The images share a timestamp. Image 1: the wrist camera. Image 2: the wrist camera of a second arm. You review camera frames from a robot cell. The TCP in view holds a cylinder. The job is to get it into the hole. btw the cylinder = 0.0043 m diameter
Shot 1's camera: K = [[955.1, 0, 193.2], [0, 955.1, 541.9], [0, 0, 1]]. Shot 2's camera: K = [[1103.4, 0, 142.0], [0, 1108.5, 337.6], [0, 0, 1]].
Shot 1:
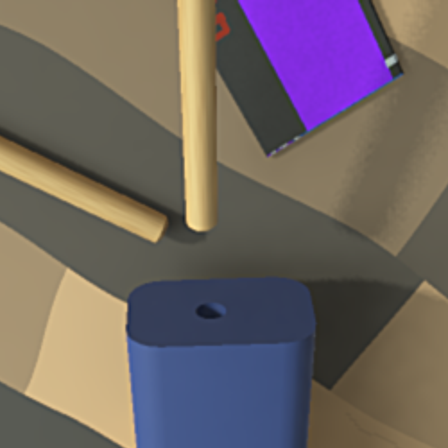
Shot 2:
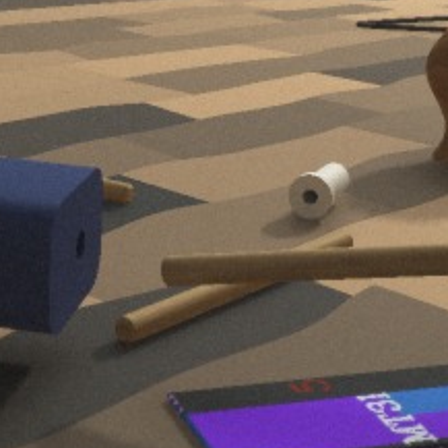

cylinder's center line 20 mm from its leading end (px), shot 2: [306, 265]
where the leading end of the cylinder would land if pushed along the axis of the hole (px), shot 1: [204, 301]
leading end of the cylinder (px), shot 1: [202, 225]
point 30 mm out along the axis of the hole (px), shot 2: [292, 271]
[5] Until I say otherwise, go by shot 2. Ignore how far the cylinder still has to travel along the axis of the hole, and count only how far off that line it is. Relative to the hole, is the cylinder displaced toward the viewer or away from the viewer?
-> Away from the viewer
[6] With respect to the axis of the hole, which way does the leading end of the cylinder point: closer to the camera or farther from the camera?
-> farther
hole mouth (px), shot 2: [80, 245]
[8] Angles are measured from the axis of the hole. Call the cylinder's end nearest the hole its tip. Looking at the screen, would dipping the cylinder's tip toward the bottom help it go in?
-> No
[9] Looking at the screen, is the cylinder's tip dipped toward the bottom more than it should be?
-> Yes
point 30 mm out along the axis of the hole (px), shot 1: [207, 96]
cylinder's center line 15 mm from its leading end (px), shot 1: [199, 123]
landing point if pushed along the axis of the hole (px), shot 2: [81, 261]
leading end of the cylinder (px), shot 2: [163, 271]
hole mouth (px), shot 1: [210, 310]
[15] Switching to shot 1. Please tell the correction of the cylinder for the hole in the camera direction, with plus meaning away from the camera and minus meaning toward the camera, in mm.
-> -3 mm
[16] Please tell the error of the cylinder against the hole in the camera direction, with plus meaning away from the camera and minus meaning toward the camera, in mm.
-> +3 mm
